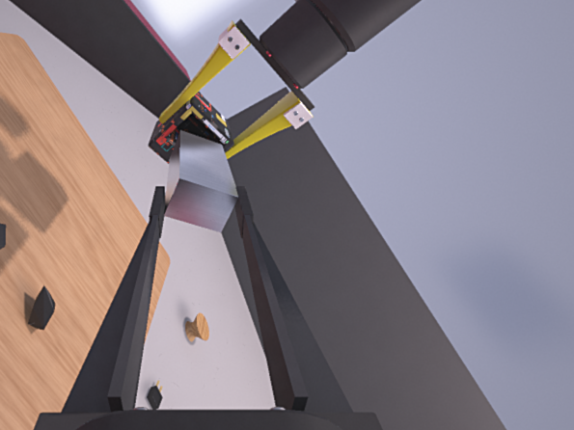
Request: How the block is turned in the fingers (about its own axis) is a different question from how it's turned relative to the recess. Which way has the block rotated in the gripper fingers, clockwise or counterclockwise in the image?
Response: Clockwise
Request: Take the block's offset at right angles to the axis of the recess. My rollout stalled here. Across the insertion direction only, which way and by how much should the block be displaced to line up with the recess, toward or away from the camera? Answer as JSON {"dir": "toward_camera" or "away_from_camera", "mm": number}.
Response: {"dir": "toward_camera", "mm": 5.3}
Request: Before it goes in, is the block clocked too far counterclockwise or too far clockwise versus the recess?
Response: counterclockwise
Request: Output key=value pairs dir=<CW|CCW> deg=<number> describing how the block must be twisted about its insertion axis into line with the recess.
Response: dir=CW deg=24
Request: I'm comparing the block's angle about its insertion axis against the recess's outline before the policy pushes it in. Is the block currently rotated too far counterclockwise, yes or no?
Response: Yes.
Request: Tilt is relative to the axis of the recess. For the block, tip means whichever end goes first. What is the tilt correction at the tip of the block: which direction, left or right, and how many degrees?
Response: Right, 2°
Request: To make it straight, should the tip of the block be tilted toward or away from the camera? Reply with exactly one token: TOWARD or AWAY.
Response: TOWARD
